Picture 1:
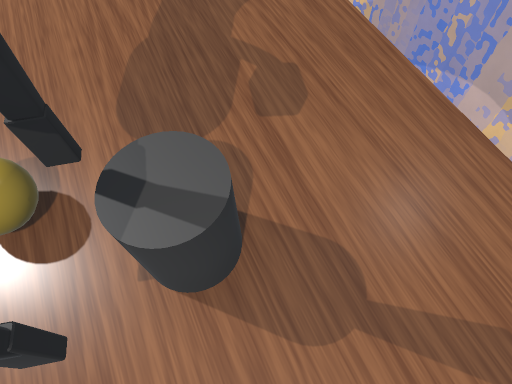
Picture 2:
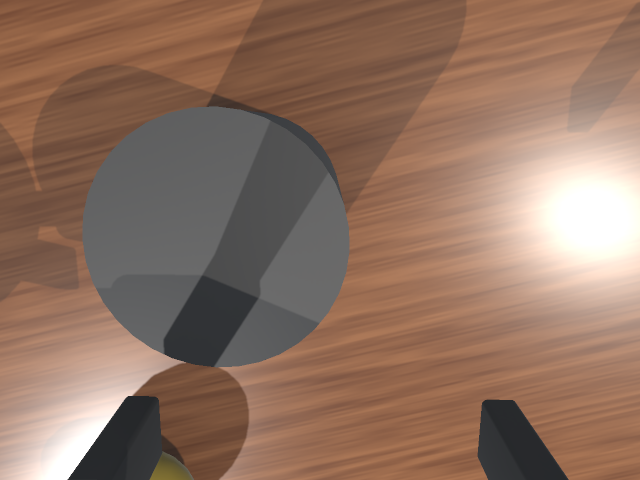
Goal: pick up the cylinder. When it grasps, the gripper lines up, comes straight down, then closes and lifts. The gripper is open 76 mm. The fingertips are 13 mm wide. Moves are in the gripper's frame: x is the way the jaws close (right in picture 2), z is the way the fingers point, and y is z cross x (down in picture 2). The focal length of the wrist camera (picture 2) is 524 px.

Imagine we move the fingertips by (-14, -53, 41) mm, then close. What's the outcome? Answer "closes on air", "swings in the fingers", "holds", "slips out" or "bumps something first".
bumps something first

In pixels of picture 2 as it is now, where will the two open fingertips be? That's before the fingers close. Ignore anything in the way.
(146, 182) and (405, 184)

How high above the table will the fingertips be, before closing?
46 mm

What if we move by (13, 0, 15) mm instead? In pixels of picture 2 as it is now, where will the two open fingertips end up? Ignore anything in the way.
(228, 393) and (512, 396)

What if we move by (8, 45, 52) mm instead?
(235, 457) and (449, 459)
